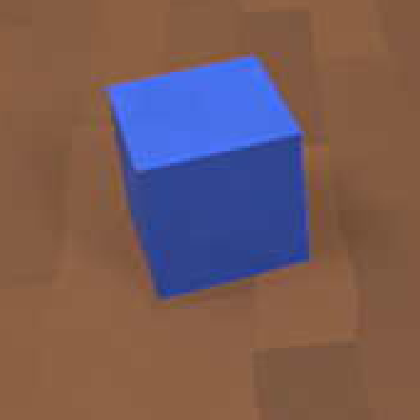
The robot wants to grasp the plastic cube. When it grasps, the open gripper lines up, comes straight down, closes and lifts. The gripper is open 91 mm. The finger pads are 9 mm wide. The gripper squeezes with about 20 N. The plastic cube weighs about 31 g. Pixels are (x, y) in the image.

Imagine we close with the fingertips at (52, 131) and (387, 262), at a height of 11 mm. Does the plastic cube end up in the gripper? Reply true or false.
true
